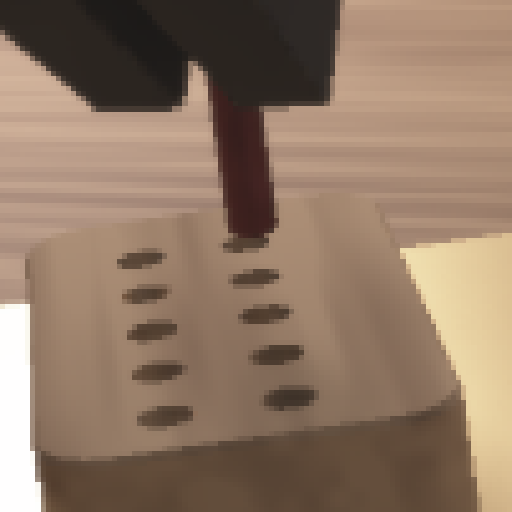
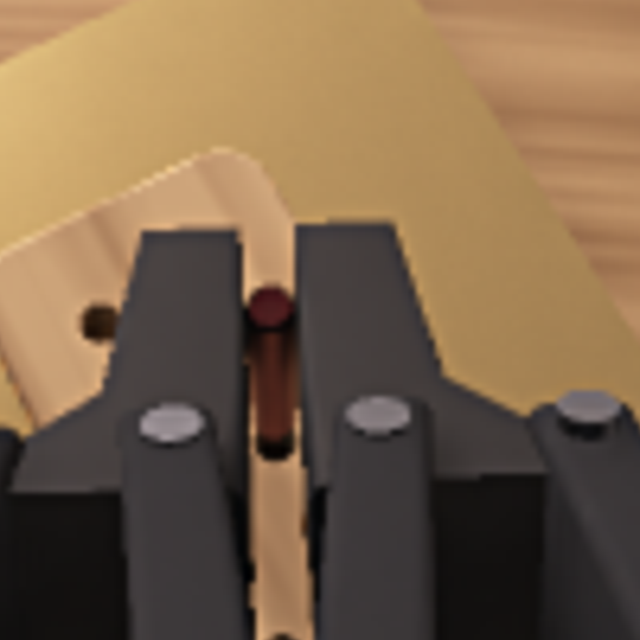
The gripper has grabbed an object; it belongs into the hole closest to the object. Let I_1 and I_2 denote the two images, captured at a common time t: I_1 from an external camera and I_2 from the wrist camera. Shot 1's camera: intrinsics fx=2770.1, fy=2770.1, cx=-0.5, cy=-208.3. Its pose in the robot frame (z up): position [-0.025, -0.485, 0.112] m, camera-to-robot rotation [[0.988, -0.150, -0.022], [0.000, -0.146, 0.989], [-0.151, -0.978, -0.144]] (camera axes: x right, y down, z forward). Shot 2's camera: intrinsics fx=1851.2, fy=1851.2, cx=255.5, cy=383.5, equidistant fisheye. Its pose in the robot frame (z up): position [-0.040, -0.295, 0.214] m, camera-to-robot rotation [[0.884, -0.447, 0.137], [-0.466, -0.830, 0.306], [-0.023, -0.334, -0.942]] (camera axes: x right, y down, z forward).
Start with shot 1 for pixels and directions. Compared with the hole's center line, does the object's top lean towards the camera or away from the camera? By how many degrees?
0.0 deg
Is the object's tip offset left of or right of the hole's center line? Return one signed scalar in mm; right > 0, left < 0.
0.0
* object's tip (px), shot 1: (253, 232)
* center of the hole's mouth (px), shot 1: (265, 314)
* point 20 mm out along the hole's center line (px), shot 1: (235, 105)
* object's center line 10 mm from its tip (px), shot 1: (238, 127)
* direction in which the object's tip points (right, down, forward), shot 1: [0.15, 0.98, 0.14]
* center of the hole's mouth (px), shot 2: (275, 441)
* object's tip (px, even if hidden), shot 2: (274, 418)
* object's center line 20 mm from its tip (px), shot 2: (272, 350)
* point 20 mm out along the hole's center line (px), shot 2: (273, 378)
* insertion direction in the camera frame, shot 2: [0.02, 0.33, 0.94]
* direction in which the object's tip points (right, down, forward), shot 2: [0.02, 0.33, 0.94]
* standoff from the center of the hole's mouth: 7.9 mm
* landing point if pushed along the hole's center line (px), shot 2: (275, 441)
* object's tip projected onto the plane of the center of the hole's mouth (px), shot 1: (265, 314)
